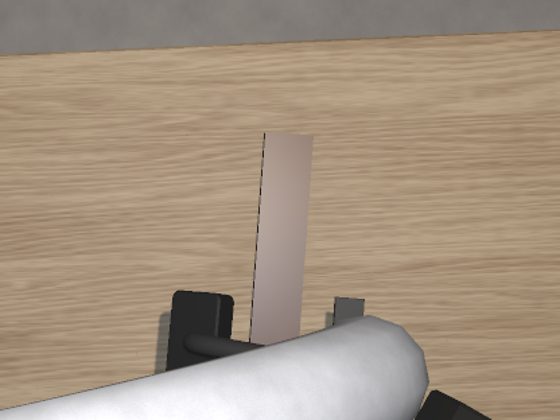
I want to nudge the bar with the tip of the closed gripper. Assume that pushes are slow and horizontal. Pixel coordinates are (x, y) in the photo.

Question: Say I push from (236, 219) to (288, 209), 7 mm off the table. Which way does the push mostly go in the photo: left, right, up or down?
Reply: right

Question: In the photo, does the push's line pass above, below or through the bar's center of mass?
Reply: Above it

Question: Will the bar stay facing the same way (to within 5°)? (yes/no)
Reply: no
